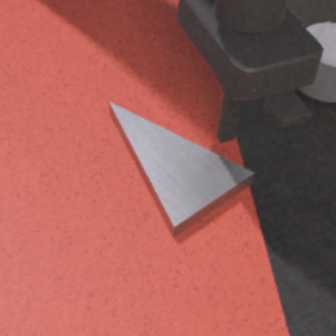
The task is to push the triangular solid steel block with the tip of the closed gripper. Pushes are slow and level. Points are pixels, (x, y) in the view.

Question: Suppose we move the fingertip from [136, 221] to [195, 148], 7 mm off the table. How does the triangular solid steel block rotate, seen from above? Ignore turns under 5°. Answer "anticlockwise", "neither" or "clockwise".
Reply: anticlockwise
